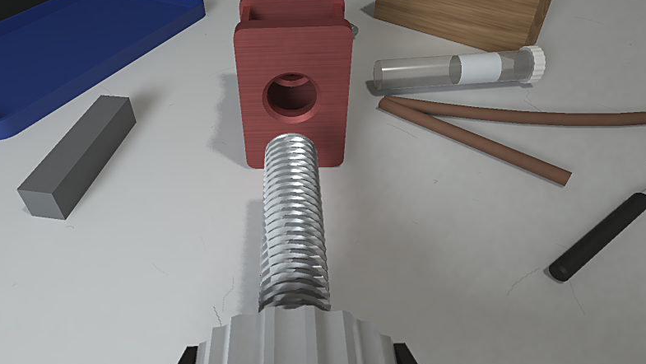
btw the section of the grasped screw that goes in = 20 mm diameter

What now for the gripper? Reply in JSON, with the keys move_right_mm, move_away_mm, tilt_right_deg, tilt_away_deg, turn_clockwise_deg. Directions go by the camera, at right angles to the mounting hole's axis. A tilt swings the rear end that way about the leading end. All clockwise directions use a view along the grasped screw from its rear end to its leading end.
{"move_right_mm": 0.9, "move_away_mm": -4.4, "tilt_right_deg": 0, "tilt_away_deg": 0, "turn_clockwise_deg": 0}

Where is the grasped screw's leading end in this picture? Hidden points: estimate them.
[290, 152]

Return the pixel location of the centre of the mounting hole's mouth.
[291, 99]

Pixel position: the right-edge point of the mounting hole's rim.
[317, 98]

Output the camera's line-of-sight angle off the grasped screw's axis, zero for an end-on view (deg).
39.7°

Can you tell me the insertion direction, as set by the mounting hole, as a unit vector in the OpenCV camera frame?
[0.00, -0.66, 0.75]

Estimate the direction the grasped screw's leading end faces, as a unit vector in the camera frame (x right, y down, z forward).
[0.00, -0.66, 0.75]

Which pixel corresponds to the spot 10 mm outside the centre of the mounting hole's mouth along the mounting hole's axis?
[292, 112]

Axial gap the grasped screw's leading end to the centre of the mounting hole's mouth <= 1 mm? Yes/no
no

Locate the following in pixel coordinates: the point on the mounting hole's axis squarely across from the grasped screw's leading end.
[293, 143]

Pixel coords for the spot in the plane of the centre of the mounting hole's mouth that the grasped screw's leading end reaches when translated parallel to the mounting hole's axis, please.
[289, 107]

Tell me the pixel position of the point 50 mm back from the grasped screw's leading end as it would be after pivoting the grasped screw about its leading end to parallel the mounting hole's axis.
[292, 261]
